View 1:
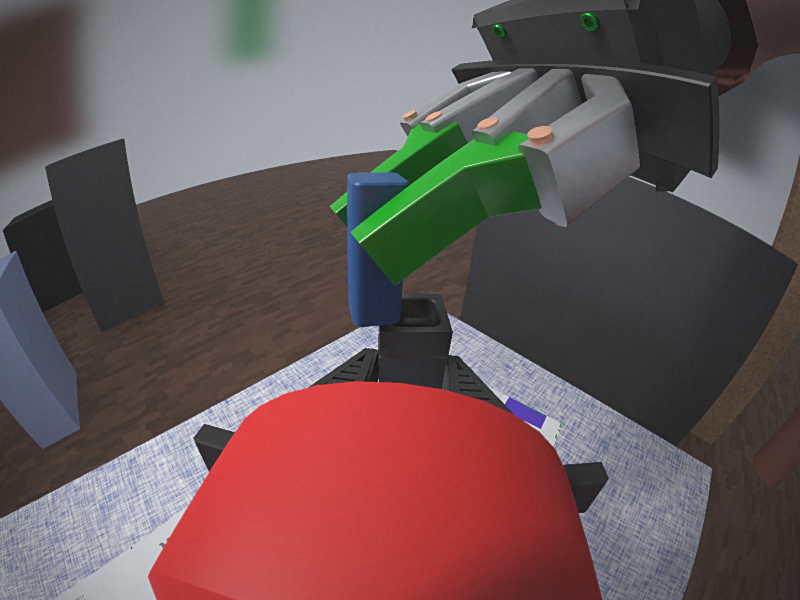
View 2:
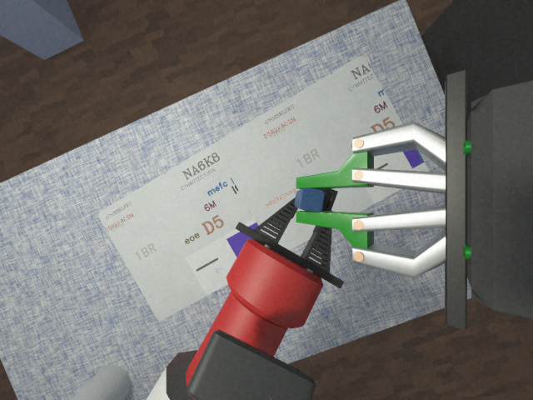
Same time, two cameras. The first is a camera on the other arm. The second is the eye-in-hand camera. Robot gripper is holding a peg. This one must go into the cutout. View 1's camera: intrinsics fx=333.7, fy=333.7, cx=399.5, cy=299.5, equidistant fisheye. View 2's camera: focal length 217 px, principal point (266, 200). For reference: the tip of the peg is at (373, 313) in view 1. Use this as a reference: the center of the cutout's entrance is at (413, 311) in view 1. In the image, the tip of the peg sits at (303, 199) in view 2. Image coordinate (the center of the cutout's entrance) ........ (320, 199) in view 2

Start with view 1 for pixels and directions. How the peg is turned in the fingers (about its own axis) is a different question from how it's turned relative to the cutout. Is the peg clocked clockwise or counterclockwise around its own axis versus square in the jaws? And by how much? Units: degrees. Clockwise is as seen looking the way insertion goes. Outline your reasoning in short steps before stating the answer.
Across its tip, its midline runs from (352, 315) to (394, 311)
Square in the fingers, that would run from (353, 317) to (393, 309)
So it's rolled about 9° clockwise
Answer: 9 degrees clockwise
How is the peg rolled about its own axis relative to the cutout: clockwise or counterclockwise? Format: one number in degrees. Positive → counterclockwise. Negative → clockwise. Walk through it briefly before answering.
Across its tip, its midline runs from (352, 315) to (394, 311)
Matched to the cutout, that would run from (352, 312) to (395, 313)
So it's rolled about 11° counterclockwise
Answer: 11
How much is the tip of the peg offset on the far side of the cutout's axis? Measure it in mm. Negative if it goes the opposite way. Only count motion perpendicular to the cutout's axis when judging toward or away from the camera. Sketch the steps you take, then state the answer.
Tip at (373, 313), cutout at (413, 311)
Gap along the axis ≈ 2.2 mm
Pushed straight in, it lands at (373, 319)
Its miss has a component of 10.9 px to the near side
Scale that way ≈ 2.06 px/mm
Offset = 10.9 / 2.06 = 5.3 mm
Answer: -5.3
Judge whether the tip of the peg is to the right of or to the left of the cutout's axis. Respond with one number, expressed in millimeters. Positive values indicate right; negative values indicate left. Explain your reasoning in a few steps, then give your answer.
Tip at (373, 313), cutout at (413, 311)
Gap along the axis ≈ 2.2 mm
Pushed straight in, it lands at (373, 319)
Its miss has a component of 39.4 px left
Scale that way ≈ 3.6 px/mm
Offset = 39.4 / 3.6 = 10.9 mm
Answer: -10.9
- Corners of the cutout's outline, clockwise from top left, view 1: (388, 297), (434, 298), (441, 326), (389, 325)
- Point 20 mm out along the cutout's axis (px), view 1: (419, 246)
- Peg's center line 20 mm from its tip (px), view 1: (375, 243)
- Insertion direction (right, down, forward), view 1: [-0.06, 0.84, 0.53]
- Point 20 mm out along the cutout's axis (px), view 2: (327, 199)
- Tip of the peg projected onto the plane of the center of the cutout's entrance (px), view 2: (303, 199)
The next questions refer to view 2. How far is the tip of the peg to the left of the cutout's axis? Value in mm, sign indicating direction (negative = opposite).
12.1
